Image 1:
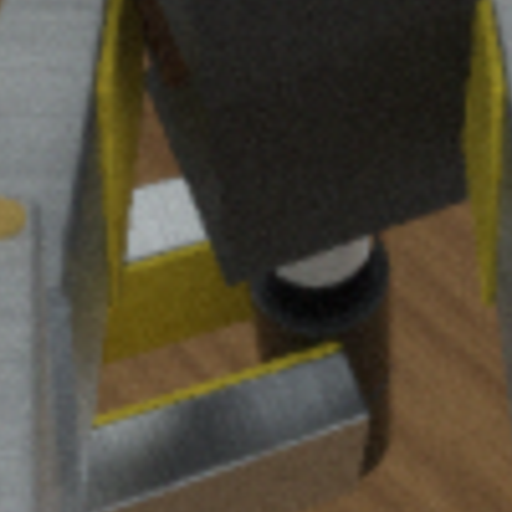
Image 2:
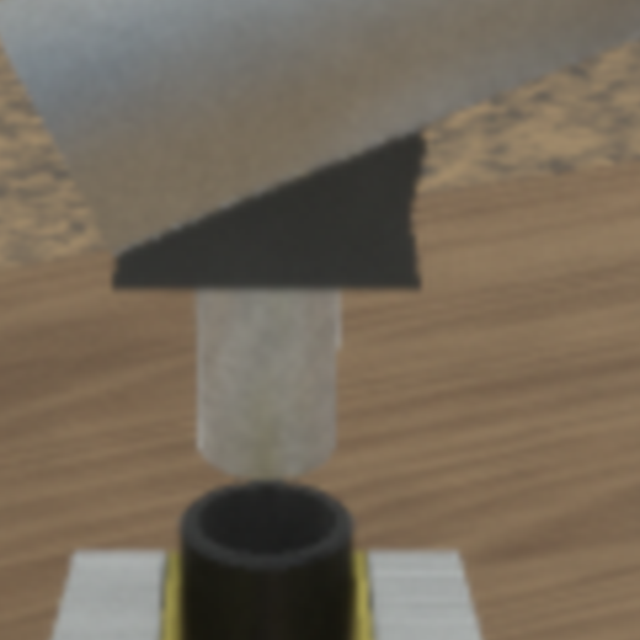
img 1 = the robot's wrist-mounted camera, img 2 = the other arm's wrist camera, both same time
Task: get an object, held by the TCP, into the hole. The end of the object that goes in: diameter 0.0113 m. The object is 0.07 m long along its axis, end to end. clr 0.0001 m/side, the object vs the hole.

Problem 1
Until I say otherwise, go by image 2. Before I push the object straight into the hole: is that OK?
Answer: Yes. It's lined up and straight, so slide it straight in.
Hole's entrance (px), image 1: x=318, y=268
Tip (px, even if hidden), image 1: x=316, y=237
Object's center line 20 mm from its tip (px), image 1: x=308, y=137
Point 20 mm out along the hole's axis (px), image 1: x=311, y=172
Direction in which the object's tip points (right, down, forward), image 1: [0.08, 0.55, 0.83]
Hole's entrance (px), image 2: x=266, y=519
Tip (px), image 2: x=266, y=448
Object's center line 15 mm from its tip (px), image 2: x=266, y=281
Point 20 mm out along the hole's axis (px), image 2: x=266, y=300
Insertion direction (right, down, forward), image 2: [0.00, 0.85, 0.53]
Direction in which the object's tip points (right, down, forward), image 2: [0.00, 0.85, 0.53]
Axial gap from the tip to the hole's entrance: 7 mm
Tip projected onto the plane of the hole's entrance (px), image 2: x=266, y=519
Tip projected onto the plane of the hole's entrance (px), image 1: x=318, y=268
